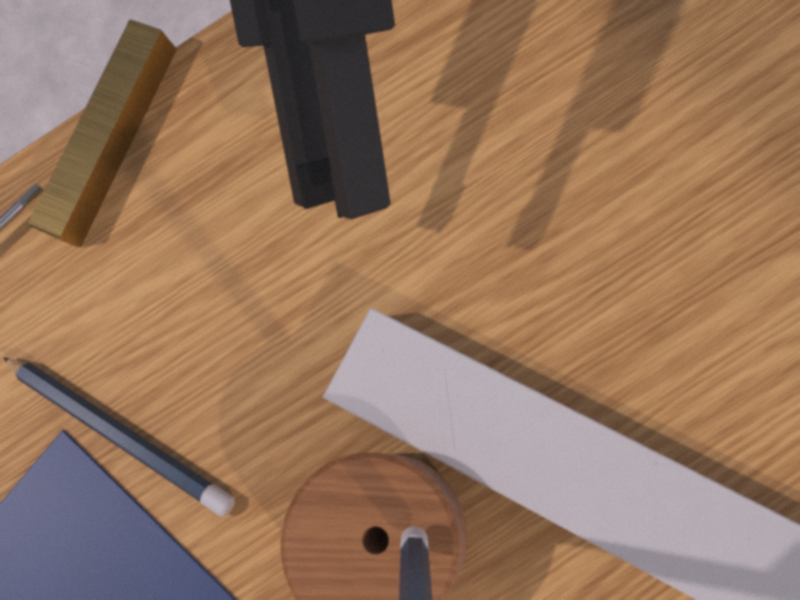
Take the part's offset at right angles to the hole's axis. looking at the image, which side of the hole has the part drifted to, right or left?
right
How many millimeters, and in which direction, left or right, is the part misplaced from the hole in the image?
13 mm, right
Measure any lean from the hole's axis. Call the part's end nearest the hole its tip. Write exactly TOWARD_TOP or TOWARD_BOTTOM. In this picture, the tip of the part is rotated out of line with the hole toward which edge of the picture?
TOWARD_TOP
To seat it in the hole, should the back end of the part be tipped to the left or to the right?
left
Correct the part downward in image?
Yes
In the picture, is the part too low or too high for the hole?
It's too high in the picture.
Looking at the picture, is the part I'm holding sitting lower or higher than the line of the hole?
higher
